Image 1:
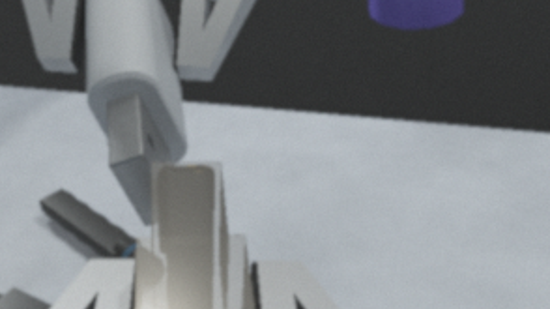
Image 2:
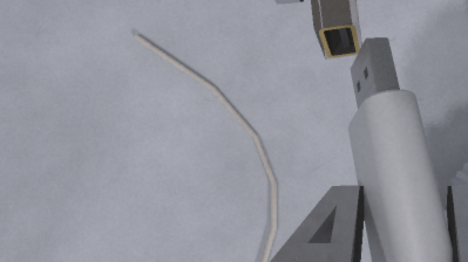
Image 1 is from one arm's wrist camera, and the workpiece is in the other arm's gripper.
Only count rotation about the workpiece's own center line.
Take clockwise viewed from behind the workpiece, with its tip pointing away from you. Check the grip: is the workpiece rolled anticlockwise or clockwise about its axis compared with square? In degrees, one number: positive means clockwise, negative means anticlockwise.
+19

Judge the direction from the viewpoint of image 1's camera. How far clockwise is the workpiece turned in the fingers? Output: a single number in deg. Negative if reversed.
-19

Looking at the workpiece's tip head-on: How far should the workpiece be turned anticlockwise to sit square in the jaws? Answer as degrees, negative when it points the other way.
-19

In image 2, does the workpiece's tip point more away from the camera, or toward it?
Away
